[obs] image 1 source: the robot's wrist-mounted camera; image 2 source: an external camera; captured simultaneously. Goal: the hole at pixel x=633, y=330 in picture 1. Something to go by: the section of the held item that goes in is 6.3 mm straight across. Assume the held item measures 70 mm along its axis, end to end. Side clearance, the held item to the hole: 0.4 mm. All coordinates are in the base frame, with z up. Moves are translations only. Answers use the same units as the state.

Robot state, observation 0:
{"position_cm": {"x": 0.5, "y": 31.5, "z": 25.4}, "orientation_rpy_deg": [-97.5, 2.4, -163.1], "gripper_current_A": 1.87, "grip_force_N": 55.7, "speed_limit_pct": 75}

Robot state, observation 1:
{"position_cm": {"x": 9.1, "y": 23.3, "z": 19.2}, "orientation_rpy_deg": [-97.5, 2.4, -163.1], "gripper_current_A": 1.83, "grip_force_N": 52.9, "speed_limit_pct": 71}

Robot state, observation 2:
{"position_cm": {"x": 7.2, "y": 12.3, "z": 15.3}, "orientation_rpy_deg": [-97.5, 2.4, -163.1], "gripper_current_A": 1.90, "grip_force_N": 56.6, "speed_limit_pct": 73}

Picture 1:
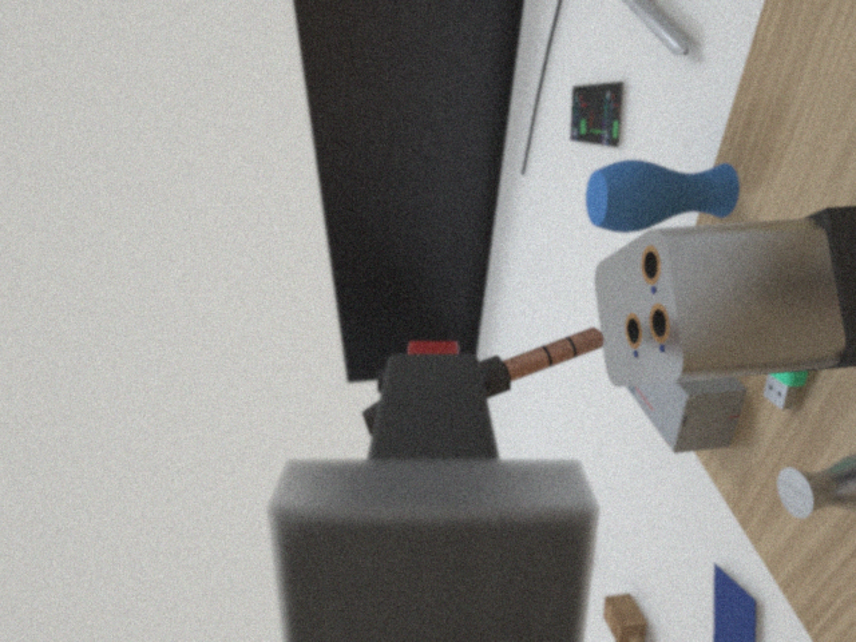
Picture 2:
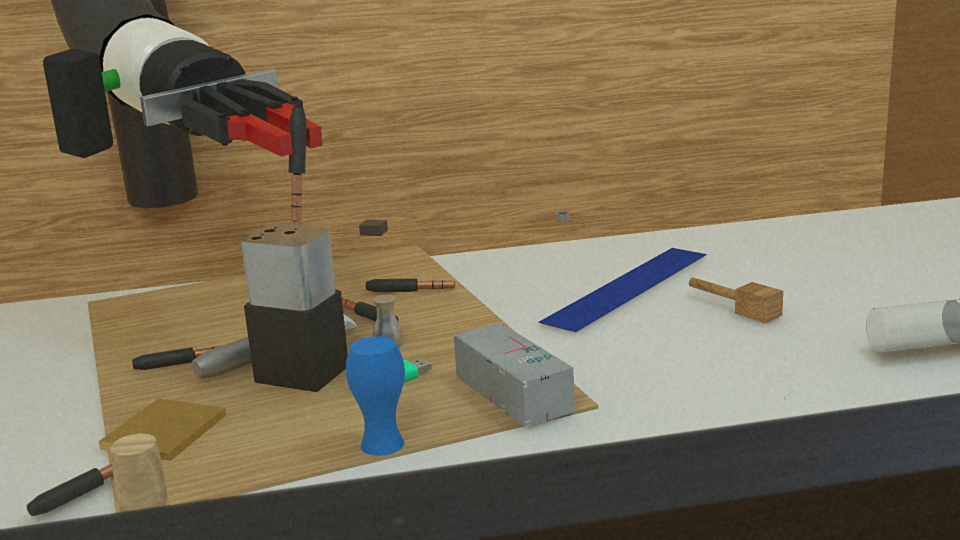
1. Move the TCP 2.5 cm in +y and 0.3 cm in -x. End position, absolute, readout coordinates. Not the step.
{"x": 6.9, "y": 14.8, "z": 15.3}
